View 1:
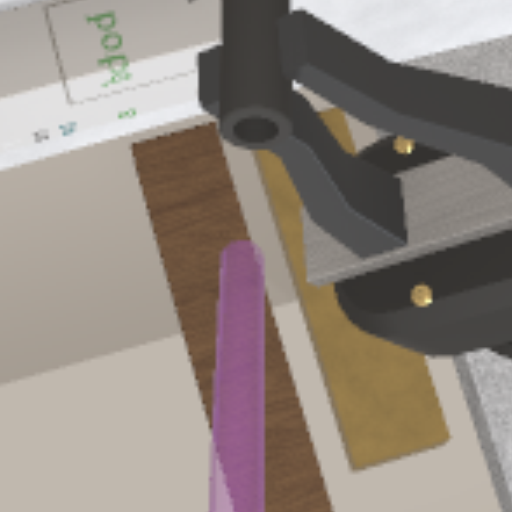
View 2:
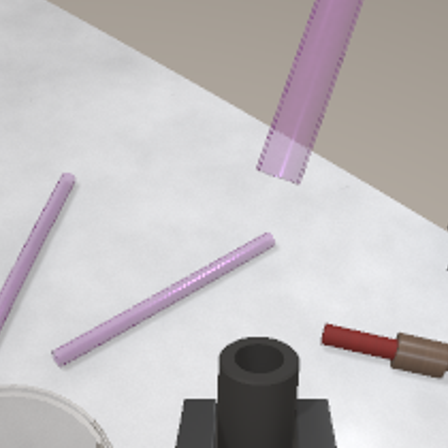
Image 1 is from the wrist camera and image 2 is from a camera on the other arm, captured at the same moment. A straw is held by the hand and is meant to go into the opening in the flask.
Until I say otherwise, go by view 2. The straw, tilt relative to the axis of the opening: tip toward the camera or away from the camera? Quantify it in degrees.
Toward, 26 deg

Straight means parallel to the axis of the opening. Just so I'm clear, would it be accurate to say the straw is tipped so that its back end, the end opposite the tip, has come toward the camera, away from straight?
No

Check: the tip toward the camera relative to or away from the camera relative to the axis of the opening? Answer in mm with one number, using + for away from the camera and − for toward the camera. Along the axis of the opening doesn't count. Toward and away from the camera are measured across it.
5.8

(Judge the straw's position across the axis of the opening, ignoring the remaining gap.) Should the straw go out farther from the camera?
No

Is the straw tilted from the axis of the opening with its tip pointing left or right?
Left

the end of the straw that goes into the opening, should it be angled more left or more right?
right
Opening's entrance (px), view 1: x=255, y=130
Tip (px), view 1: x=242, y=259
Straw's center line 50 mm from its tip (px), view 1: x=237, y=457
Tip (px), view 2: x=277, y=177
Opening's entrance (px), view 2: x=259, y=358
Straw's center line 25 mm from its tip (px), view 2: x=331, y=22
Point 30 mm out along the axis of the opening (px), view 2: x=266, y=186
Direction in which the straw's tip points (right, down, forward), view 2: [-0.33, 0.94, 0.01]
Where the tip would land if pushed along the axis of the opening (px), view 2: x=270, y=338
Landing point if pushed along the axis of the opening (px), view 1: x=244, y=111

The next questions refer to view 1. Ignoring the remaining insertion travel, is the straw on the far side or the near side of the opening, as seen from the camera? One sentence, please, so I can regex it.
It is on the near side.

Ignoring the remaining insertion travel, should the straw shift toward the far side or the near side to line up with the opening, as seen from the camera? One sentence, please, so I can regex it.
It should shift toward the far side.
